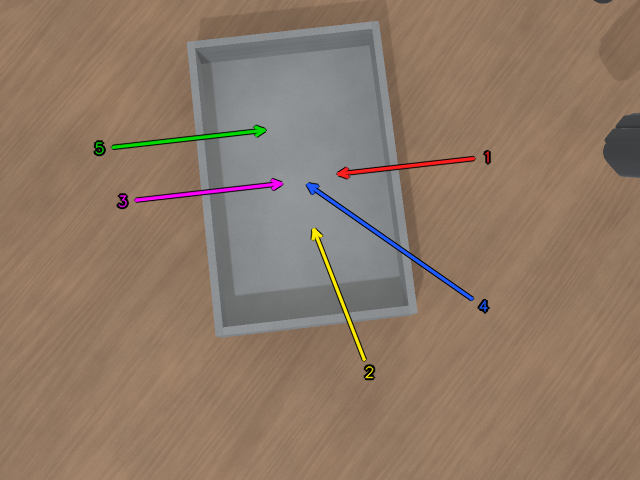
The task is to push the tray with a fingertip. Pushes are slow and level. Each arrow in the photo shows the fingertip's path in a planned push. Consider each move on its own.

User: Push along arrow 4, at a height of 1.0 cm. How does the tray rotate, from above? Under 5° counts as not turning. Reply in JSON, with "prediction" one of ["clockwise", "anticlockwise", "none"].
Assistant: {"prediction": "clockwise"}

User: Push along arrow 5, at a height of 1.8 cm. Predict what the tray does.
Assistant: It slides, and turns clockwise by about 20° (seen from above).

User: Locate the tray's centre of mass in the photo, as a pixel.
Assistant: (300, 181)
